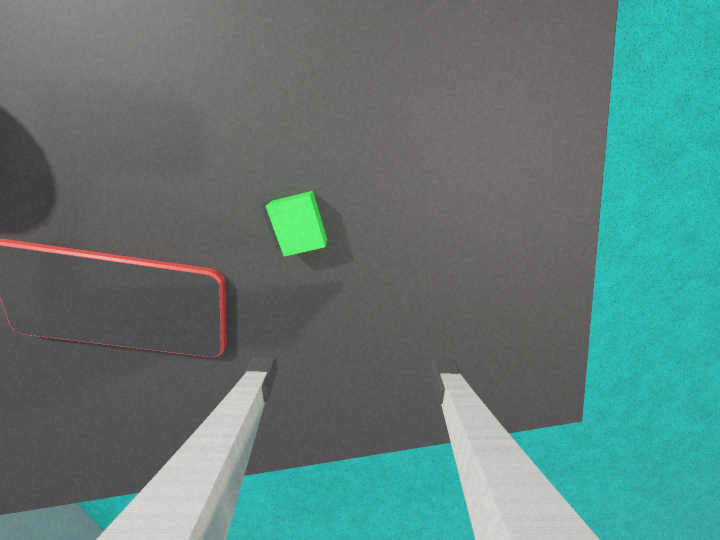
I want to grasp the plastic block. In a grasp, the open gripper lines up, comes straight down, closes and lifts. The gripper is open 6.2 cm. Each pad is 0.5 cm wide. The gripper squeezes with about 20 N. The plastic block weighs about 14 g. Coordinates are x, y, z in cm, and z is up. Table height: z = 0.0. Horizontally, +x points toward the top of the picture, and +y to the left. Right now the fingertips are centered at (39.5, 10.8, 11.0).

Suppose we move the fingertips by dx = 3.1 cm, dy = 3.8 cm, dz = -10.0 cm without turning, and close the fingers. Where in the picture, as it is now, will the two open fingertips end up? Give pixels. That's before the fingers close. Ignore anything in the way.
(250, 222) and (344, 224)

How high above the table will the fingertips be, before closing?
1.0 cm

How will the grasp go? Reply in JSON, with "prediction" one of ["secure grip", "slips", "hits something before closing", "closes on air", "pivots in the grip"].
{"prediction": "secure grip"}

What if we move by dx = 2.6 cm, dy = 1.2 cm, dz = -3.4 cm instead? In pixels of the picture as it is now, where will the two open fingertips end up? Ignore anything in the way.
(262, 272) and (394, 274)

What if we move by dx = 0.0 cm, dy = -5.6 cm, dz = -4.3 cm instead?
(401, 308) and (517, 310)
